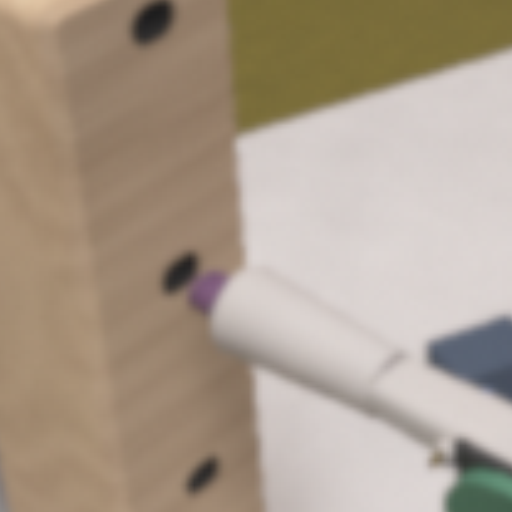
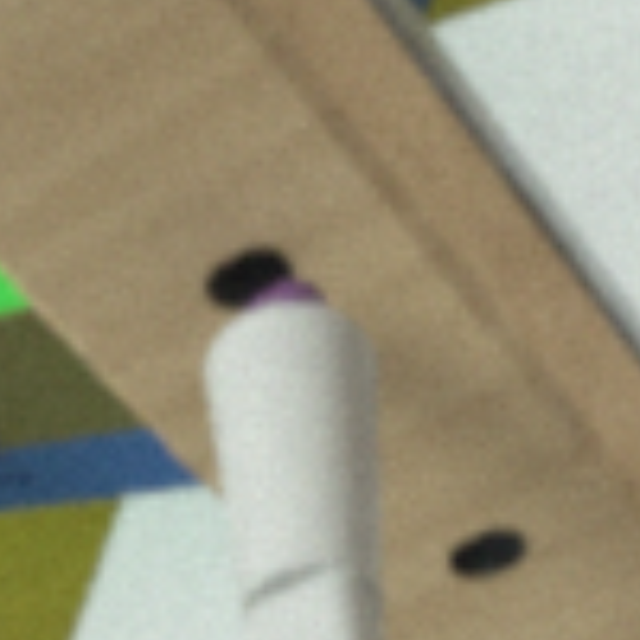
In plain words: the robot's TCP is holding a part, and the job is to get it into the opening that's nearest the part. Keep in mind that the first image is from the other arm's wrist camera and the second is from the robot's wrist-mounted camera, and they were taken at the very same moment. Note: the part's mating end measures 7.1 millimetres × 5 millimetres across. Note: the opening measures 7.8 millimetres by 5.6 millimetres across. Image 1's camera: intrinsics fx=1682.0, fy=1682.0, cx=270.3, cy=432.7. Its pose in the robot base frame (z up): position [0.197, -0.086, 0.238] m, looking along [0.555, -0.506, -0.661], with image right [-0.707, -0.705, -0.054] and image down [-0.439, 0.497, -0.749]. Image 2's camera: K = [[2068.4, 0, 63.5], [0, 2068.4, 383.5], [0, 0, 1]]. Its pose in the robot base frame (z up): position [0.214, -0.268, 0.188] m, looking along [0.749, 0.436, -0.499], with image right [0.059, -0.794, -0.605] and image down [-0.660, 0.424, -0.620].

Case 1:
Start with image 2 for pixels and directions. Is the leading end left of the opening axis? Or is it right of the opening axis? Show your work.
Leading end at (285, 308), opening at (249, 279)
Gap along the axis ≈ 2.7 mm
Pushed straight in, it lands at (283, 288)
Its miss has a component of 33.5 px right
Scale that way ≈ 12.09 px/mm
Offset = 33.5 / 12.09 = 2.8 mm
Answer: right
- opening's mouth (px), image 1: (180, 273)
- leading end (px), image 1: (204, 288)
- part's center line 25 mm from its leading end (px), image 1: (336, 357)
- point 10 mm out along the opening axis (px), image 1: (231, 299)
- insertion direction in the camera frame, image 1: [-0.73, -0.42, 0.53]
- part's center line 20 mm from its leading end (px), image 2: (300, 472)
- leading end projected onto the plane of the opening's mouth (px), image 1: (191, 281)
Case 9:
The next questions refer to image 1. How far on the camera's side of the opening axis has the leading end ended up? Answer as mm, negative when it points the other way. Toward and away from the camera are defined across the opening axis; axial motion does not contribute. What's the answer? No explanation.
-3.0
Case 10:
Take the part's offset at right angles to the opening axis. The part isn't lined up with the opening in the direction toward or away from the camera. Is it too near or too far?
Too far
